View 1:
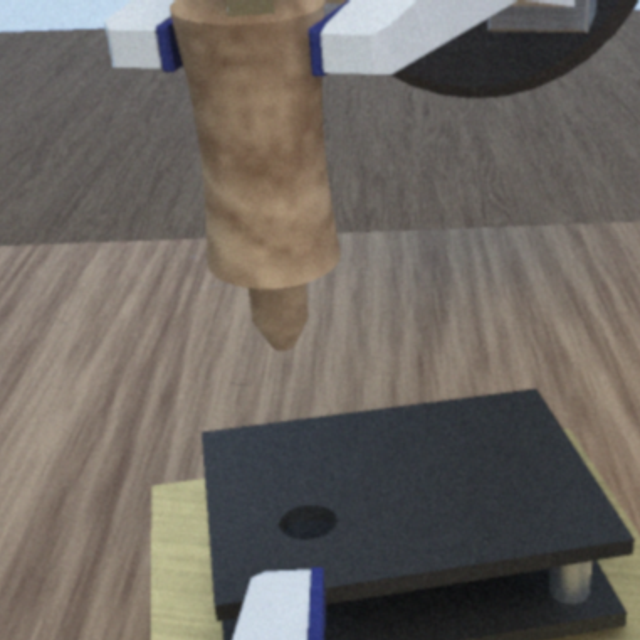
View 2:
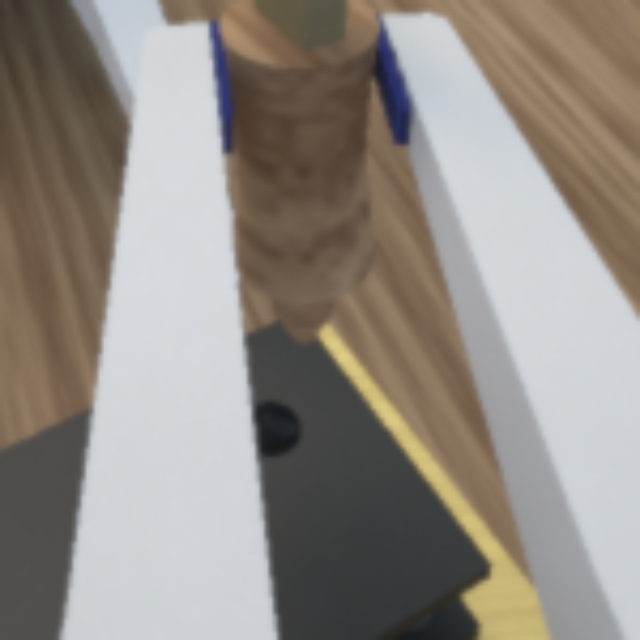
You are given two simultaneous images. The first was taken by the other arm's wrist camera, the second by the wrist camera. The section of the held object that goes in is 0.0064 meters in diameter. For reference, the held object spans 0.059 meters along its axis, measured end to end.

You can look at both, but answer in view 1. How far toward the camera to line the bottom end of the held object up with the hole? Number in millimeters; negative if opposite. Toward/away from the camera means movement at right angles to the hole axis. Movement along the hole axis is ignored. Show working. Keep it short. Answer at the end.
View 1: bottom at (283, 344), hole at (308, 521)
View 2: bottom at (304, 332), hole at (271, 428)
Let g be the gap along the axis, d the offset away from view 1's camera, and s the offset to the right in view 1
s ≈ -0.8 mm
In view 1 it looks 20.3 mm out along the axis: 0.81 g + 0.59 d = 20.3
In view 2 it looks 9.1 mm out along the axis: 0.58 g - 0.71 d - 0.39 s = 9.1
Solving: g = 21.4 mm, d = 5.1 mm
=> 5.1
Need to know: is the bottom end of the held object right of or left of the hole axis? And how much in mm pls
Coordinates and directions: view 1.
Left, 0.8 mm
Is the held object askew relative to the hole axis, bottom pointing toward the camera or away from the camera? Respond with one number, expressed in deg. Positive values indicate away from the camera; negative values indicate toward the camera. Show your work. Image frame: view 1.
Bottom at (283, 344)
30 mm back along its center line: (255, 80)
If it were straight, that would be at (255, 73)
The difference has a component of 5.9 px toward the camera
At about 2.32 px/mm, that's 5.9 / 2.32 = 2.5 mm
Its tail end leans asin(2.5 / 30) = 5° that way, so its bottom points away from the camera
=> 5
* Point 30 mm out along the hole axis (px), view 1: (285, 292)
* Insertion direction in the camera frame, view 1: [0.03, 0.85, 0.52]
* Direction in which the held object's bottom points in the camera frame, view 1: [0.02, 0.81, 0.59]
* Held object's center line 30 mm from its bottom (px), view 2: (300, 90)
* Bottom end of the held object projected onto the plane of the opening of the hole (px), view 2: (299, 463)
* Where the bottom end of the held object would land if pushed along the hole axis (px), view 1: (299, 498)
